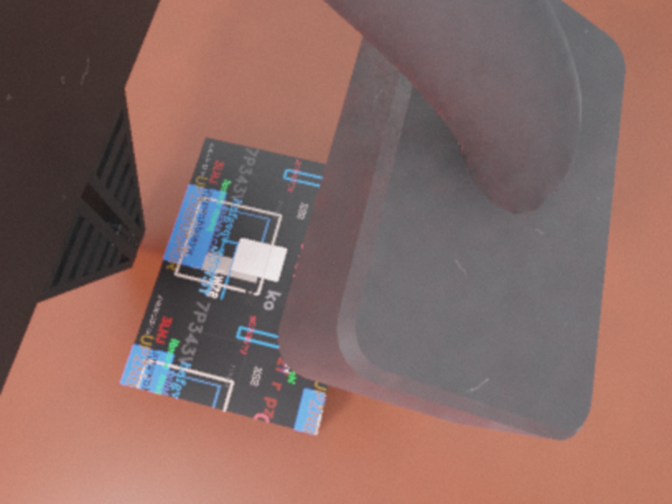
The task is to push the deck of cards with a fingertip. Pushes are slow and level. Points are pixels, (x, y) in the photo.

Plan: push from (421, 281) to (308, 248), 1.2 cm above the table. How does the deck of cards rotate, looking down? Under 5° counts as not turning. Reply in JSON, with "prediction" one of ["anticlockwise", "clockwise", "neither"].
{"prediction": "anticlockwise"}

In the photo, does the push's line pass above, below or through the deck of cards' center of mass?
Above it

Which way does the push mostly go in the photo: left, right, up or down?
left
